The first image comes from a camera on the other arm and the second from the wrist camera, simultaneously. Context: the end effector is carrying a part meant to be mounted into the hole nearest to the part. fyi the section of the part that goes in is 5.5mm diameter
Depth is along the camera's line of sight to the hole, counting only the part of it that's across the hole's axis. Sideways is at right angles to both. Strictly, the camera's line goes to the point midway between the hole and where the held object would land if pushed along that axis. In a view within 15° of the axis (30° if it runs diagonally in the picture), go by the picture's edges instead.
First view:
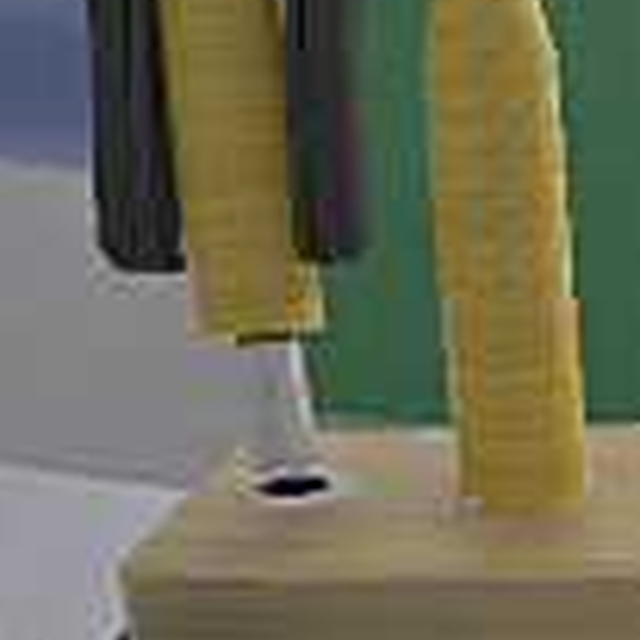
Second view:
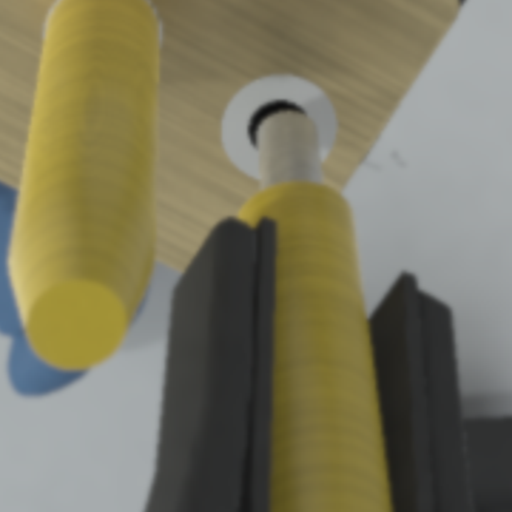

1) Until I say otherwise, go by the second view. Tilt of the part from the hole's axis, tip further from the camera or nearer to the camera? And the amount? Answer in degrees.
15° nearer
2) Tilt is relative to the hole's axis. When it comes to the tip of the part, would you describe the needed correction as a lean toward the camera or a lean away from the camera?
Away
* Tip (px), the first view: x=287, y=471
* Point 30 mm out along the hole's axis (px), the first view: x=257, y=112
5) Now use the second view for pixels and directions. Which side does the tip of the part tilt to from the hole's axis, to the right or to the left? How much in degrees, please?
2° right
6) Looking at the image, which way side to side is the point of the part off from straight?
Right
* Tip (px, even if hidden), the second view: x=287, y=127
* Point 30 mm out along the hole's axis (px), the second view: x=305, y=342
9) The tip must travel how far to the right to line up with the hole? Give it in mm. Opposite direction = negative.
-0.7
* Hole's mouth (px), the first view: x=293, y=486
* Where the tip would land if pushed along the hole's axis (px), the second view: x=285, y=118
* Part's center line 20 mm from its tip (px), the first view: x=246, y=222
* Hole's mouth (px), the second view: x=279, y=128
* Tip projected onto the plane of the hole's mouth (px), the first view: x=290, y=490
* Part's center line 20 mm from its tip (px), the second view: x=302, y=315
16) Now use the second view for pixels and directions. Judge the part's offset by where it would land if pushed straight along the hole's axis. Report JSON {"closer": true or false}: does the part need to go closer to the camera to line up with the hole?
{"closer": false}
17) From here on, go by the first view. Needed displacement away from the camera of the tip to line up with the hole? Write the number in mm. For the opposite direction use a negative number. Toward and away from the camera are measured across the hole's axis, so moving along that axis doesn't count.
+1.1
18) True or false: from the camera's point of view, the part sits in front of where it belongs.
True
